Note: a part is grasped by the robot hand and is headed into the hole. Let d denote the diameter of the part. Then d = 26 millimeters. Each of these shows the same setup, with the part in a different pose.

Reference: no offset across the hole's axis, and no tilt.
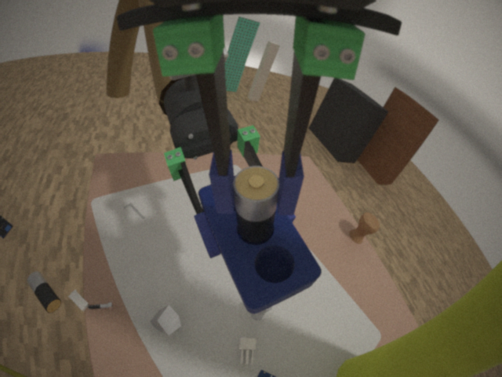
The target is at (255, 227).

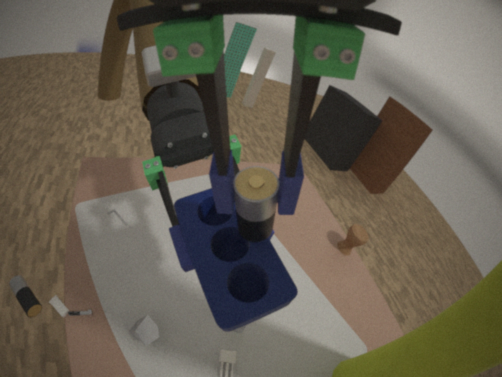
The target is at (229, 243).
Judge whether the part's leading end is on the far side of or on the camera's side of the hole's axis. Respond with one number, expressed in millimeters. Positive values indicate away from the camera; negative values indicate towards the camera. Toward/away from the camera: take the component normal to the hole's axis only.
+13.4

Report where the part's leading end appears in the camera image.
(255, 226)

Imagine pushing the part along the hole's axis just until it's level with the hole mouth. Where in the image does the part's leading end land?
(255, 227)

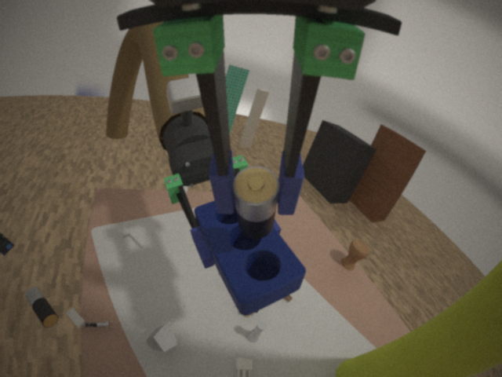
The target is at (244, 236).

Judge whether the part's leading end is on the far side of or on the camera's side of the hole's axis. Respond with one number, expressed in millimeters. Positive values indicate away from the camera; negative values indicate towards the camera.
-6.8

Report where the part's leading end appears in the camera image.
(256, 222)

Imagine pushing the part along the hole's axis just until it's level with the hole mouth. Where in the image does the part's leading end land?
(255, 243)

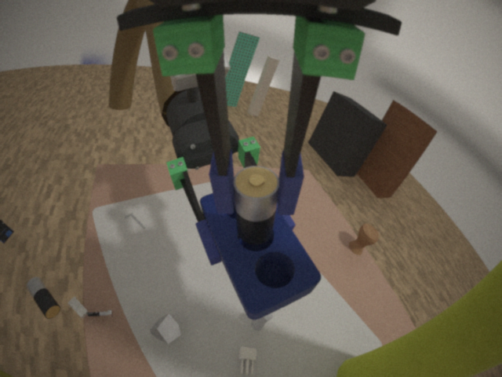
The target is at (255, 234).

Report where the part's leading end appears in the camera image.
(255, 229)

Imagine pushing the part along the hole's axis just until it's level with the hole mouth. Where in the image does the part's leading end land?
(255, 234)

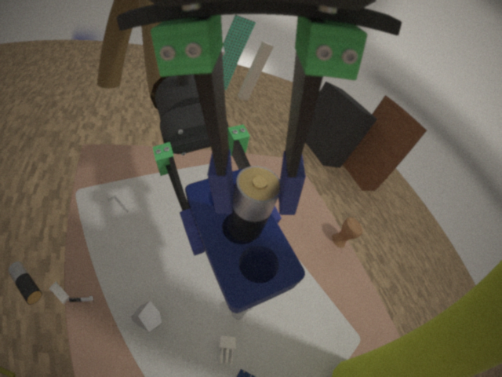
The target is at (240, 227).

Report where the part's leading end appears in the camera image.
(245, 225)

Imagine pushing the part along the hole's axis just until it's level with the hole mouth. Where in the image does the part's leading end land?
(245, 227)

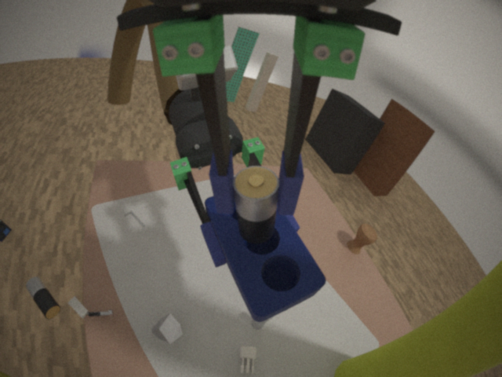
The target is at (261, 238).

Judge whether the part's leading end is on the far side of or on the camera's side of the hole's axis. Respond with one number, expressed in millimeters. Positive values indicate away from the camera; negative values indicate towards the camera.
+2.3

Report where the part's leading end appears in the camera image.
(256, 228)

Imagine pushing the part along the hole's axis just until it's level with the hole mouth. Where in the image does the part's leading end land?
(256, 234)

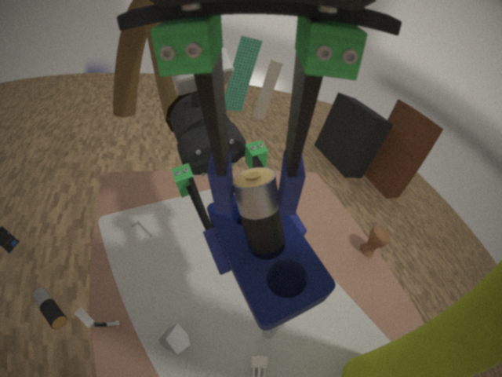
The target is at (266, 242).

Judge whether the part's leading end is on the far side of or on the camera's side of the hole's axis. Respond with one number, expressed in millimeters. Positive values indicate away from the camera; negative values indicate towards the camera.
-2.2

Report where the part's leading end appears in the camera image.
(266, 240)

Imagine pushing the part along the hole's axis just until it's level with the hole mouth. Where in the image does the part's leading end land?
(266, 245)
